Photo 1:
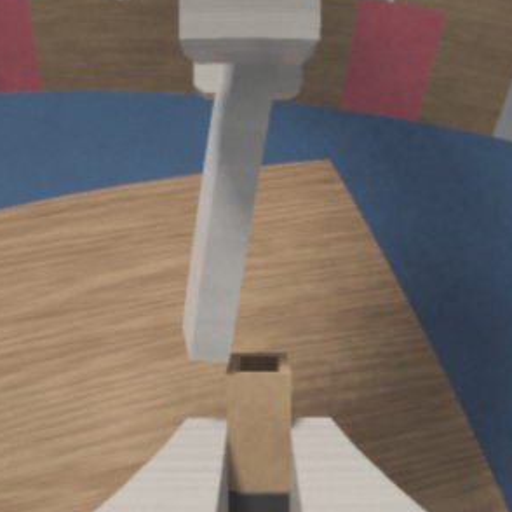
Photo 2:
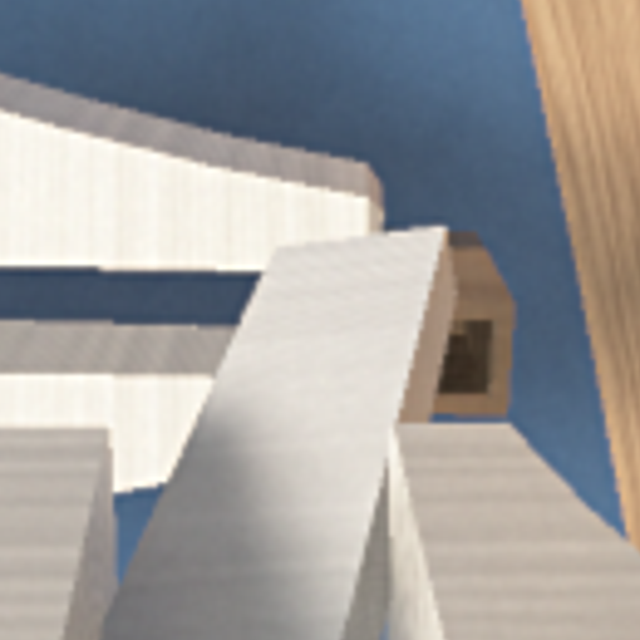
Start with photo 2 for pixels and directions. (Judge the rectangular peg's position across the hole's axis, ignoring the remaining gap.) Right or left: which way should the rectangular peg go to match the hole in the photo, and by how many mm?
Right, 1.0 mm
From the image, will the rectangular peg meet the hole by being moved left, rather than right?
No
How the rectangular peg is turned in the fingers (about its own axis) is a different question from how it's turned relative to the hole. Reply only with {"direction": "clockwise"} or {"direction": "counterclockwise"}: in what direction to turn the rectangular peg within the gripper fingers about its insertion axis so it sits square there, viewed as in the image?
{"direction": "clockwise"}
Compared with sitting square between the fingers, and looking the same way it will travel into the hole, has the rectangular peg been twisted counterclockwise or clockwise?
counterclockwise
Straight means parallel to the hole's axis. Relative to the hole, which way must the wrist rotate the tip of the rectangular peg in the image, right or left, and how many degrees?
Left, 13 degrees
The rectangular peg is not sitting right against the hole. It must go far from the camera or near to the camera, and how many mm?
Far from the camera, by 8.4 mm.
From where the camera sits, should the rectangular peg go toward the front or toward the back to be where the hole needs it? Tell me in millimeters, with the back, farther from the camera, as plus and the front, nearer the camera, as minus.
+8.4 mm
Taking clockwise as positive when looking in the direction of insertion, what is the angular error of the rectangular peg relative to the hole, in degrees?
-12°
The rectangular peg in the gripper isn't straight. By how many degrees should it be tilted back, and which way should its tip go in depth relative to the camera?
6°, tip away from the camera
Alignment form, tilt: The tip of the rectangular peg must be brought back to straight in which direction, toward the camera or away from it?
The tip must be brought back 6° away from the camera.
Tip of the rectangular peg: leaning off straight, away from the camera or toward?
Toward
